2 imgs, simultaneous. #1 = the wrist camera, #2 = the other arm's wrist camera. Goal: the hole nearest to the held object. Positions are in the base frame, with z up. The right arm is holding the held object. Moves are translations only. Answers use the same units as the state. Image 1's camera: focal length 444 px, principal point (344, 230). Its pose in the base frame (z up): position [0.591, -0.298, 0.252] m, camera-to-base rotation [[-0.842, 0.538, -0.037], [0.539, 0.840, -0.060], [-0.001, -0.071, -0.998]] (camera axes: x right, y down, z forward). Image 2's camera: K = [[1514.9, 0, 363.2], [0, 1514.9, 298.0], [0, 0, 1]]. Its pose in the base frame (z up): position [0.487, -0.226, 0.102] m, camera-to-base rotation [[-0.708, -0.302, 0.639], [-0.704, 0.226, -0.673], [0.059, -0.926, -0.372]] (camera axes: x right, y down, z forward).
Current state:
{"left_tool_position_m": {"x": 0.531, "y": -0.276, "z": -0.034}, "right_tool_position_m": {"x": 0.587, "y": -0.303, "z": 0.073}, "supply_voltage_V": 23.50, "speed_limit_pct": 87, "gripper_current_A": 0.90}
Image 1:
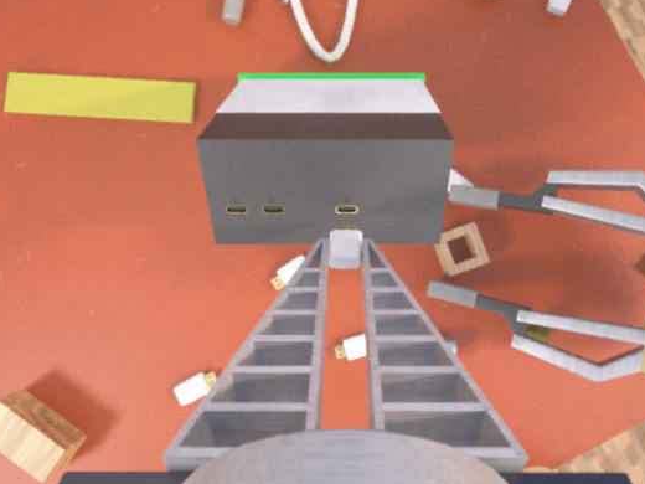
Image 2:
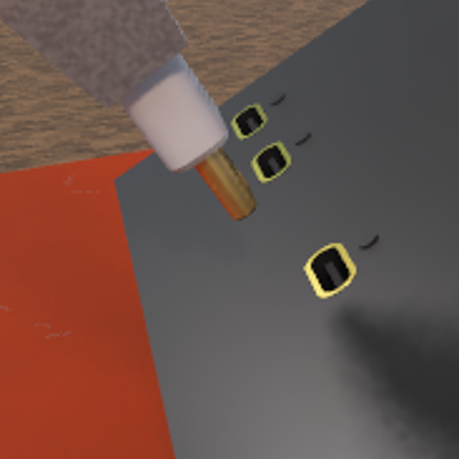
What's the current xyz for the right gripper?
{"x": 0.587, "y": -0.303, "z": 0.073}
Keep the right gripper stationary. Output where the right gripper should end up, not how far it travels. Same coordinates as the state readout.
{"x": 0.587, "y": -0.303, "z": 0.073}
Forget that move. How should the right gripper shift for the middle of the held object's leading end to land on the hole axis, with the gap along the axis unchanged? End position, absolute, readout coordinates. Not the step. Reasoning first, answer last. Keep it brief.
Now at {"x": 0.587, "y": -0.303, "z": 0.073}
Move by {"x": -0.001, "y": -0.002, "z": 0.002}
x: 0.587 - 0.001 = 0.586
y: -0.303 - 0.002 = -0.305
z: 0.073 + 0.002 = 0.075
=> {"x": 0.586, "y": -0.305, "z": 0.075}
